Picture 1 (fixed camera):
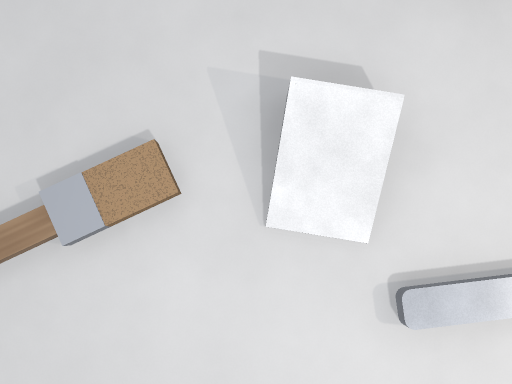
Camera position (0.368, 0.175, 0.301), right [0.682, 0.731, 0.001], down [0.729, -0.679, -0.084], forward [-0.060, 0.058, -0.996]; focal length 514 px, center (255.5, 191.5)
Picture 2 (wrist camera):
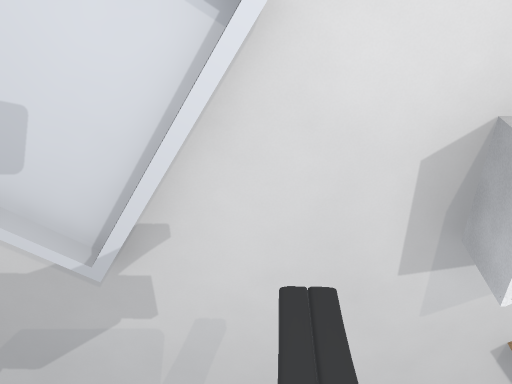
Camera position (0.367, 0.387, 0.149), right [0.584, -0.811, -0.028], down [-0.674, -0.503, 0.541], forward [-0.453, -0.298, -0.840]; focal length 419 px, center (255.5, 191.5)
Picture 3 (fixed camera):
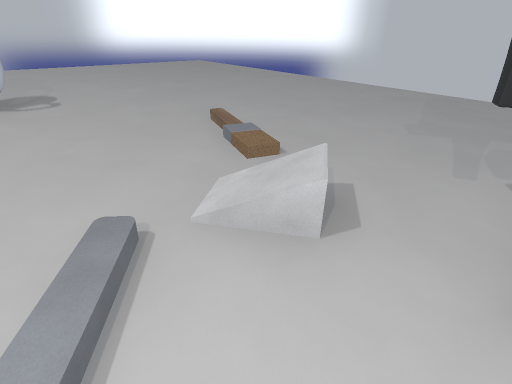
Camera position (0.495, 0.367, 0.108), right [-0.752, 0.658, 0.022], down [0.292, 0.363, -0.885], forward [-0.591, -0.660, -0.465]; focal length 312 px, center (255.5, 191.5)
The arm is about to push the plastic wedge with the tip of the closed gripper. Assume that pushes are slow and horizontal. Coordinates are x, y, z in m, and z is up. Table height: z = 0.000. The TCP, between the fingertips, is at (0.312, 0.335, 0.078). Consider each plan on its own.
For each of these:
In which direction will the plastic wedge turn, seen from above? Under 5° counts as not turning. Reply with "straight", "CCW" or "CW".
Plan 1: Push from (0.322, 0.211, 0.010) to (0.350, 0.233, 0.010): straight
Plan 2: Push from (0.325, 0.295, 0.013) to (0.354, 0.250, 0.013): straight
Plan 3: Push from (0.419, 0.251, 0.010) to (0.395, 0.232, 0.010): CW
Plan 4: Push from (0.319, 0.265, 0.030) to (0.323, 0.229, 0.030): CCW
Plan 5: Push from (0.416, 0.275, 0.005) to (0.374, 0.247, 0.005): straight
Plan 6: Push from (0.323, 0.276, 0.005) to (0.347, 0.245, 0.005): CCW
